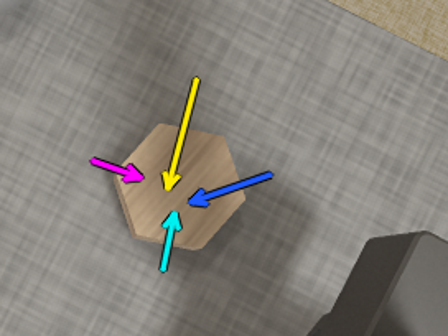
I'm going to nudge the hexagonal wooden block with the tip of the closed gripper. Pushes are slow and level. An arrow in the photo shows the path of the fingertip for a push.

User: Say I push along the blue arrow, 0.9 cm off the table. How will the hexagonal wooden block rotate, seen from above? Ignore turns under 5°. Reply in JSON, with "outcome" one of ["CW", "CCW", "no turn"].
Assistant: {"outcome": "CW"}

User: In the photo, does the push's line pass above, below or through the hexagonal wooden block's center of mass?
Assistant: Below it

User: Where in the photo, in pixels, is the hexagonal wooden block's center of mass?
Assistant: (176, 188)

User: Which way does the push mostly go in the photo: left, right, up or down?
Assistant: left
